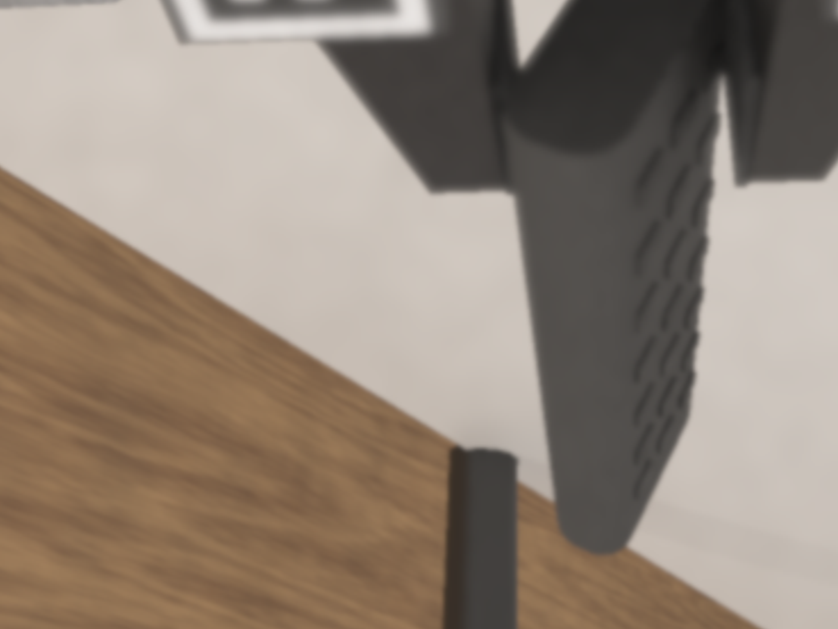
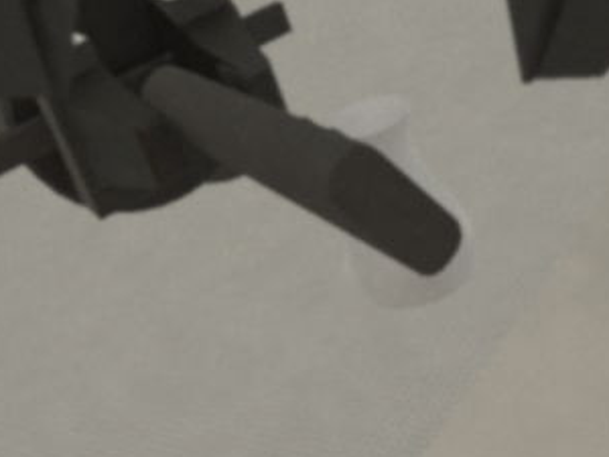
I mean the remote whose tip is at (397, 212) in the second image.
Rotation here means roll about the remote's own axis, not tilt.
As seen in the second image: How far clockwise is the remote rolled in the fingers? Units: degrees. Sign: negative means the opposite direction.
-27
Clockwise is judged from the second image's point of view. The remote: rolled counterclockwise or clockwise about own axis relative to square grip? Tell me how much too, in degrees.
Counterclockwise, 27 degrees
